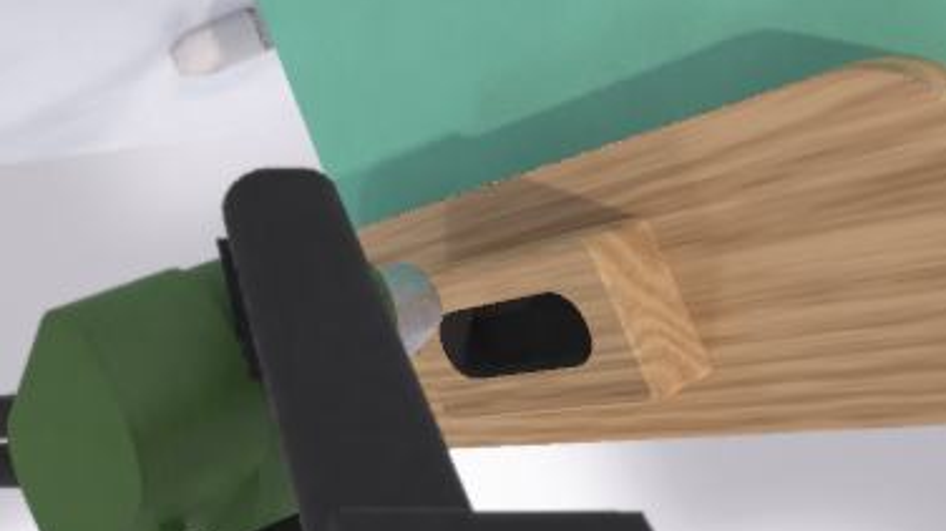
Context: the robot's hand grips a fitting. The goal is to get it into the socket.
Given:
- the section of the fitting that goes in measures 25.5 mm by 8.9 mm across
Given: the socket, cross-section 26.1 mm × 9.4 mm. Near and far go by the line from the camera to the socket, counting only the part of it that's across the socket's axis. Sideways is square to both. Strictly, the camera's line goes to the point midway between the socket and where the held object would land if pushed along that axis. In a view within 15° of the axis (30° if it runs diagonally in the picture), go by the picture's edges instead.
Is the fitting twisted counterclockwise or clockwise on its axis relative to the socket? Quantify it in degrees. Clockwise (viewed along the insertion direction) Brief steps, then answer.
Across its tip, its midline runs from (371, 300) to (410, 358)
Matched to the socket, that would run from (377, 296) to (403, 361)
So it's rolled about 22° counterclockwise
Final answer: 22° counterclockwise

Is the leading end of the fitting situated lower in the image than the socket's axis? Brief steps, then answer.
Tip at (390, 328), socket at (509, 337)
Gap along the axis ≈ 17.1 mm
Pushed straight in, it lands at (489, 288)
Its miss has a component of 53.4 px toward the top of the picture
Scale that way ≈ 8.16 px/mm
Offset = 53.4 / 8.16 = 6.5 mm
Final answer: no

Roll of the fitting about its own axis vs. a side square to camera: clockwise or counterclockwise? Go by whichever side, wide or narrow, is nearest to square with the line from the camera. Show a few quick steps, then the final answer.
Across its tip, its midline runs from (371, 300) to (410, 358)
Square to the camera, that would run from (375, 296) to (406, 361)
So it's rolled about 16° counterclockwise
Final answer: counterclockwise

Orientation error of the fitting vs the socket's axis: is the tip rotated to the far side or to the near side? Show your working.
Tip at (390, 328)
30 mm back along its center line: (185, 411)
If it were straight, that would be at (192, 409)
The difference has a component of 7.7 px to the far side
At about 4.05 px/mm, that's 7.7 / 4.05 = 1.9 mm
Its tail end leans asin(1.9 / 30) = 4° that way, so its tip points to the near side
Final answer: near side

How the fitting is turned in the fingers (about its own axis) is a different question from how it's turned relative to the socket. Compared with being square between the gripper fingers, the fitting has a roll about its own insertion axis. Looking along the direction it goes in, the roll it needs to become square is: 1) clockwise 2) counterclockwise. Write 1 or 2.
2

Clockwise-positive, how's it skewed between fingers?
+25°
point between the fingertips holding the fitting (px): (260, 363)
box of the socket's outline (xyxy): [439, 292, 591, 379]
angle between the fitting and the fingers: 64°
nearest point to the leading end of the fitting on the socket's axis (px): (411, 380)
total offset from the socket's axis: 6.6 mm
